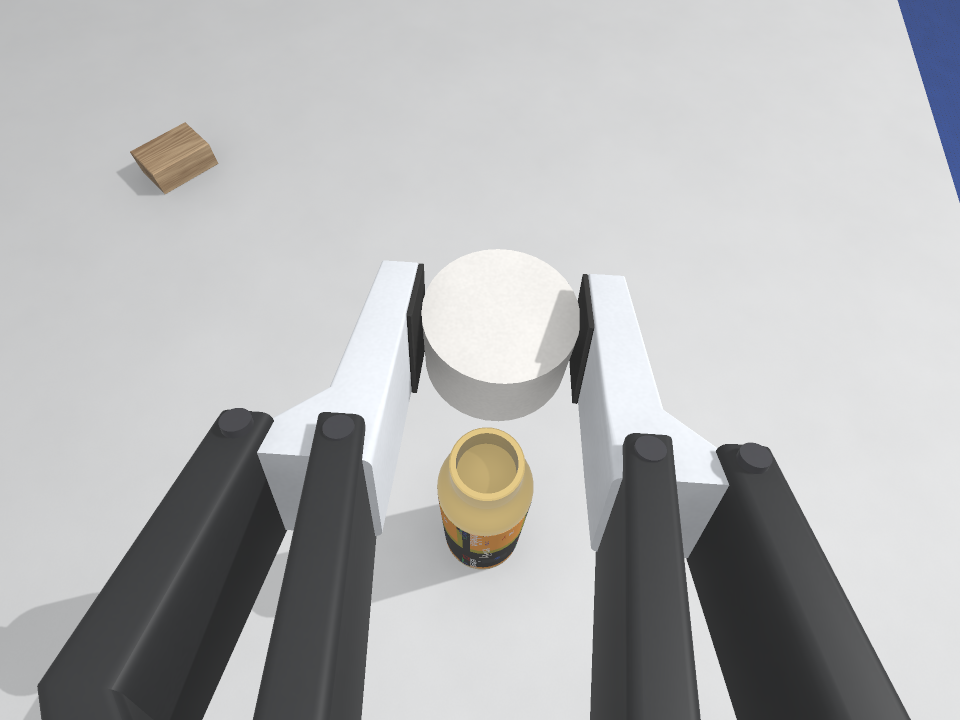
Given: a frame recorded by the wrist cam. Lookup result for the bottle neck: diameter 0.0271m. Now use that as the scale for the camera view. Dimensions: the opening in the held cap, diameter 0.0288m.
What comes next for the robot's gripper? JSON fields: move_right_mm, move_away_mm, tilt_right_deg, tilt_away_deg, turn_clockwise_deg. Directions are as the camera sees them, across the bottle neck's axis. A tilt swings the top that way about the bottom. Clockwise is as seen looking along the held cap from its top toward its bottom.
{"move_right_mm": -0.1, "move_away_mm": 0.3, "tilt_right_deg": -1, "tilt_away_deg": 0, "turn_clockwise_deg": 0}
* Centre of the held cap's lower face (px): [495, 356]
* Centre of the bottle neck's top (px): [487, 462]
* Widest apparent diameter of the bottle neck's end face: 73 px
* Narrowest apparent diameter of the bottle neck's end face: 70 px
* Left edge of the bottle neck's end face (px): [450, 459]
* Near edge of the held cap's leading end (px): [490, 421]
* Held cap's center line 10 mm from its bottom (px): [498, 335]
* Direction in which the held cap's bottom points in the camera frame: [-0.05, 0.47, 0.88]
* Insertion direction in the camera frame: [-0.02, 0.47, 0.88]
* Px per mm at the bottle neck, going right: 2.8
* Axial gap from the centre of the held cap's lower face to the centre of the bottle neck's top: 79 mm
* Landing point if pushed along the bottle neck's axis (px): [487, 463]
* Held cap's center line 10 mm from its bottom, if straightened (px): [497, 335]
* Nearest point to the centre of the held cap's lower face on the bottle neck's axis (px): [495, 355]
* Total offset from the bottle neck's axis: 0 mm
